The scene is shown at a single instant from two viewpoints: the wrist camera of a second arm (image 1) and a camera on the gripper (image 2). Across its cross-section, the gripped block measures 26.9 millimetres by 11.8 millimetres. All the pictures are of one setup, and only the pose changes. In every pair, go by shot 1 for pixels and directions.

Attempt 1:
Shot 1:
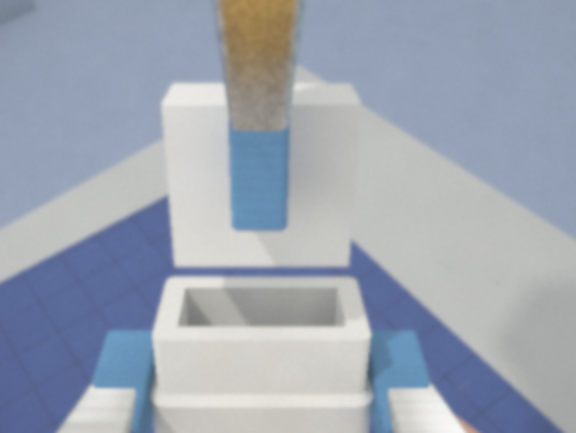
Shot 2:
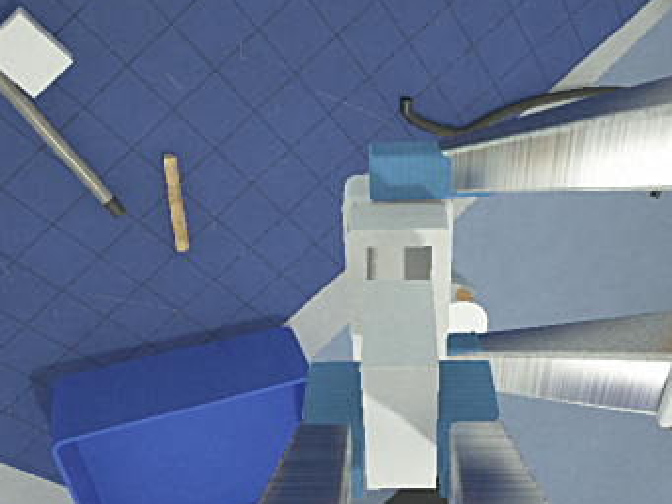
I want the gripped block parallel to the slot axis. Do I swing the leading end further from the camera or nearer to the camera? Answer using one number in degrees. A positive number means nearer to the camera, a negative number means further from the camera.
0
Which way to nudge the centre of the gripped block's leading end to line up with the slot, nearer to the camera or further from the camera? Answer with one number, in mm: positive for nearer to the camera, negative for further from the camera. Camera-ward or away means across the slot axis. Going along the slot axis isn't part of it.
0.0
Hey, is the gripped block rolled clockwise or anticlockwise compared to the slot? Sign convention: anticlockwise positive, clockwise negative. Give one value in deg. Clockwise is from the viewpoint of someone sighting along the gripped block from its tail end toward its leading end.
0
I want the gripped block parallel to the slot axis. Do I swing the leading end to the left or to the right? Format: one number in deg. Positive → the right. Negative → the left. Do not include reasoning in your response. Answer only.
0
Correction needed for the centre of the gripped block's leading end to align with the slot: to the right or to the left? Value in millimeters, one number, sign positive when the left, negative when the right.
0.0

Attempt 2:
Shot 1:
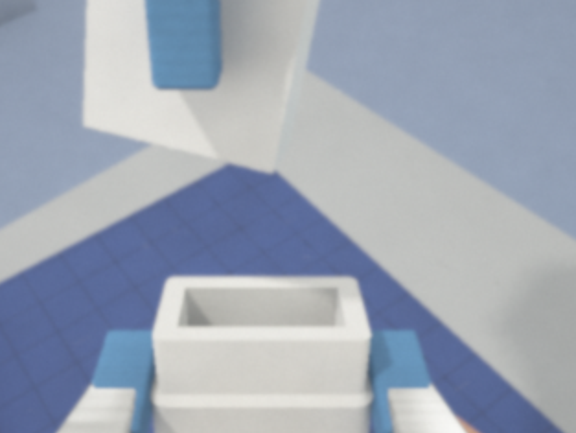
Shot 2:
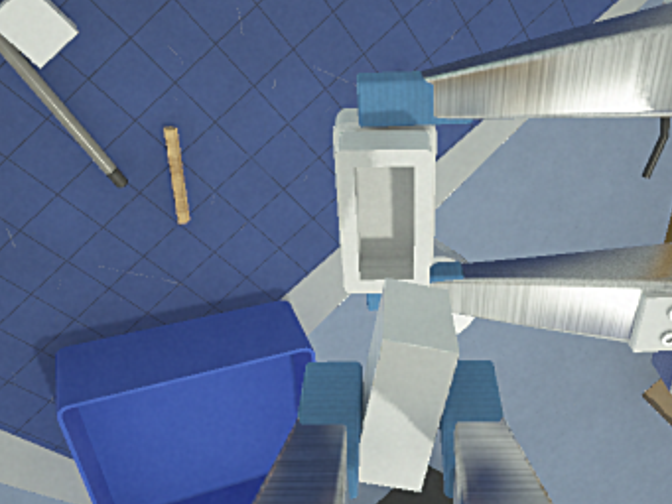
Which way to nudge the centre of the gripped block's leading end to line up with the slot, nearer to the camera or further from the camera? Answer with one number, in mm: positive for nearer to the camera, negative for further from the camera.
-2.6
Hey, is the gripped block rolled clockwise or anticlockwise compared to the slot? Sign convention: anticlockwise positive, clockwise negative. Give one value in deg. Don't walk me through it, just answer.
-13
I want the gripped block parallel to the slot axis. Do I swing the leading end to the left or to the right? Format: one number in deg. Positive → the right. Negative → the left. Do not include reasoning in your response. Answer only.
10
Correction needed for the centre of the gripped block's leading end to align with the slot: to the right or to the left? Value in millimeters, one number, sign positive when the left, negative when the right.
-10.3

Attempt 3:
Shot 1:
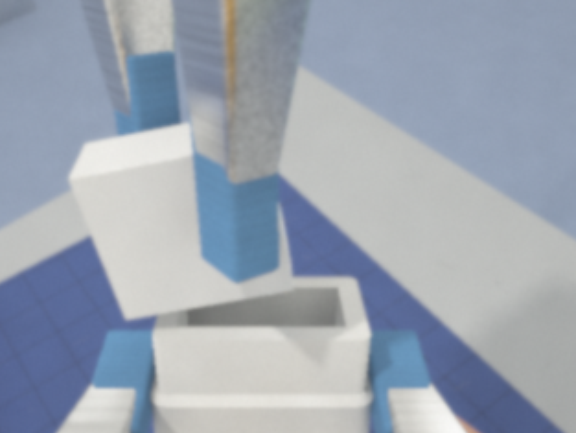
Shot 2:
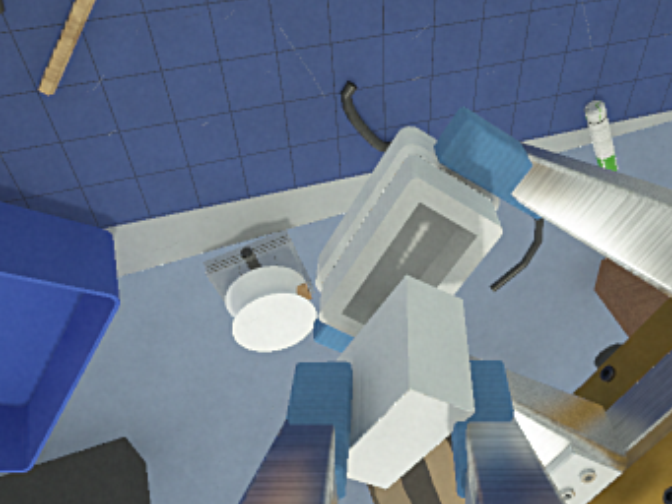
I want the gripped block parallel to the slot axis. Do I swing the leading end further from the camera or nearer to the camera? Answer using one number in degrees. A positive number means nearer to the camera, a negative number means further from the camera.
5
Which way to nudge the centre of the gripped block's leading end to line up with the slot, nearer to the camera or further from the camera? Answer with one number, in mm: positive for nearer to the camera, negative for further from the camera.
-2.2
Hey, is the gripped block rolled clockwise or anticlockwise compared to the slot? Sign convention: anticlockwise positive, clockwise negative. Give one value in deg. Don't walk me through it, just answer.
2
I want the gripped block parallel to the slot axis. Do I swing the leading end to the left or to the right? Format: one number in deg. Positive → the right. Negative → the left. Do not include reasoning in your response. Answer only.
-11
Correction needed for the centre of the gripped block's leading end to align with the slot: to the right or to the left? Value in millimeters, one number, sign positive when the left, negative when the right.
-8.5

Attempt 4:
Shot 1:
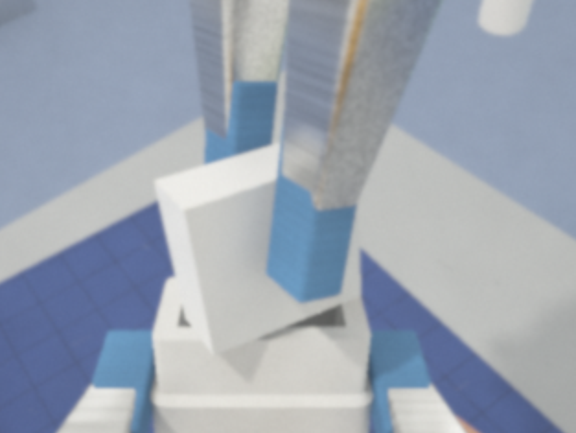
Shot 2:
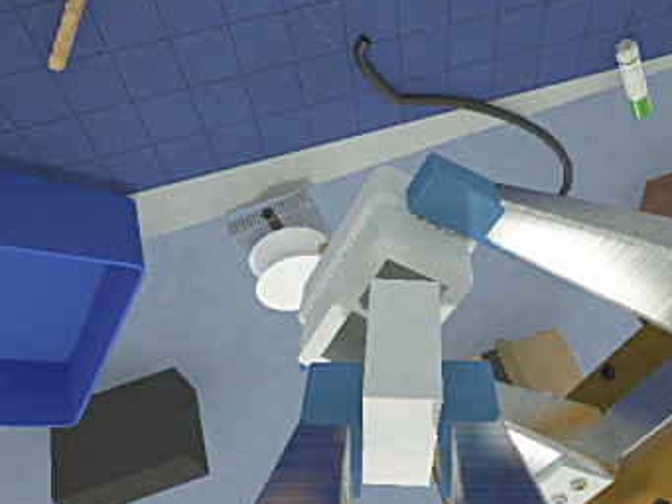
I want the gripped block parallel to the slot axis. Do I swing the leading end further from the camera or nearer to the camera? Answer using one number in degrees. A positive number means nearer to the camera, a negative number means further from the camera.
3
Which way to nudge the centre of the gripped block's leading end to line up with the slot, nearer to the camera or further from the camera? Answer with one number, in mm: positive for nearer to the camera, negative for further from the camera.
-3.4
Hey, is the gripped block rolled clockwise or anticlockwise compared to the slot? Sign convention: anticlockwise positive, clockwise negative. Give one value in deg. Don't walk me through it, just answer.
27
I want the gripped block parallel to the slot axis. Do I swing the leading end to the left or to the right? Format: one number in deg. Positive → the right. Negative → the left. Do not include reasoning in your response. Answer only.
-7
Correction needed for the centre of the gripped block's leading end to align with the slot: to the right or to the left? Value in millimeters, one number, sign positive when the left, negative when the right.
2.0

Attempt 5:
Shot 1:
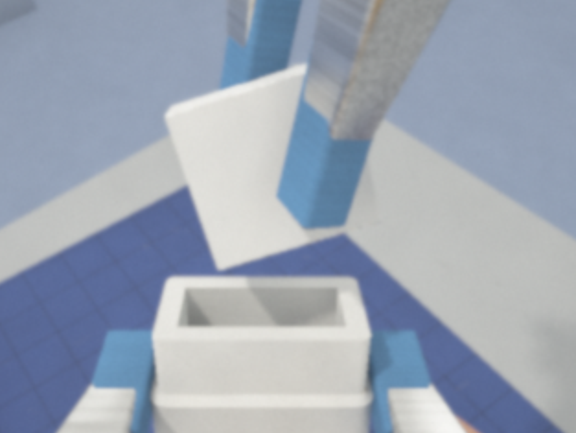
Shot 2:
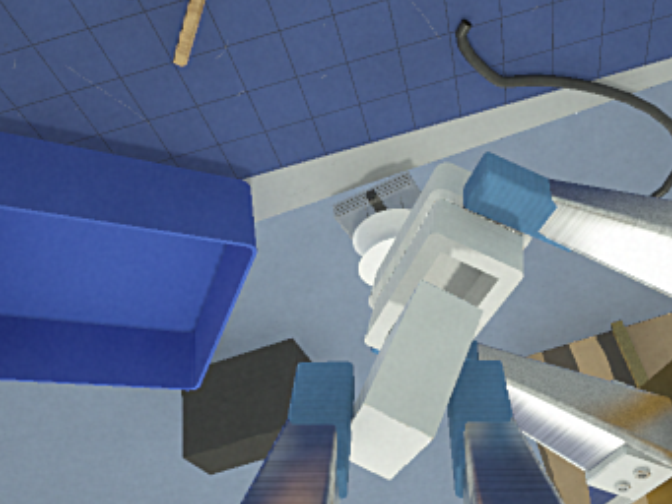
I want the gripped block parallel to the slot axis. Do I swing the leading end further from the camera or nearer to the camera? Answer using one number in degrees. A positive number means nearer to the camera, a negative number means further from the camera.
-7
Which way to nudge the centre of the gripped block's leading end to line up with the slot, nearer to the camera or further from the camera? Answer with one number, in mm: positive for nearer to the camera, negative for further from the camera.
3.5
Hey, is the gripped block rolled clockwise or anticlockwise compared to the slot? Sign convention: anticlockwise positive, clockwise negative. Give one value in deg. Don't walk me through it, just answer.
4
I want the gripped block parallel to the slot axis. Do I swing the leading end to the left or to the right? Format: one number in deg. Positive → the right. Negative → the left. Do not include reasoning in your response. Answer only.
-17
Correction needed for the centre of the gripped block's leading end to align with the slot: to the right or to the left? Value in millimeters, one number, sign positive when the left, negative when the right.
5.5

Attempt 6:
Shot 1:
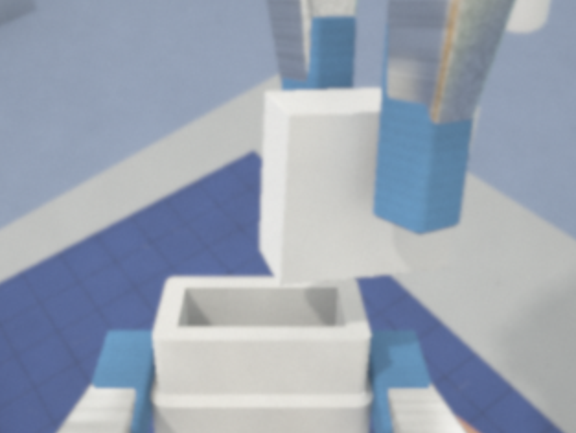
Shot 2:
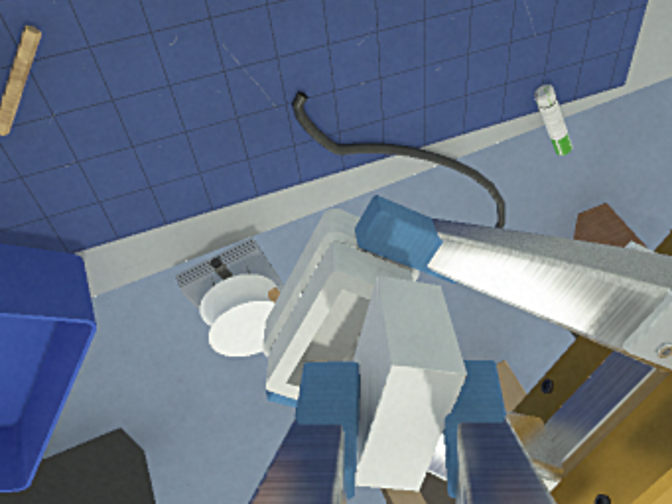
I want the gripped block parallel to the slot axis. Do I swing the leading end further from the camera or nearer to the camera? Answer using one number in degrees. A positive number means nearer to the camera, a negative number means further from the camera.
0
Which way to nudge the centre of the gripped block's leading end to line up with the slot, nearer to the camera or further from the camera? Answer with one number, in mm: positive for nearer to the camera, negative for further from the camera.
-2.2
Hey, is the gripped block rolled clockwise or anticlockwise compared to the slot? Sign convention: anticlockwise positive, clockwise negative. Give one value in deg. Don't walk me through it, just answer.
14
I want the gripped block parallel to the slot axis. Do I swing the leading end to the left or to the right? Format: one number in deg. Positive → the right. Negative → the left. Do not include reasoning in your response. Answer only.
2
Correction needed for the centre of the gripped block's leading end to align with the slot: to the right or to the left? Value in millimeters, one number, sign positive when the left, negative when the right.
14.4
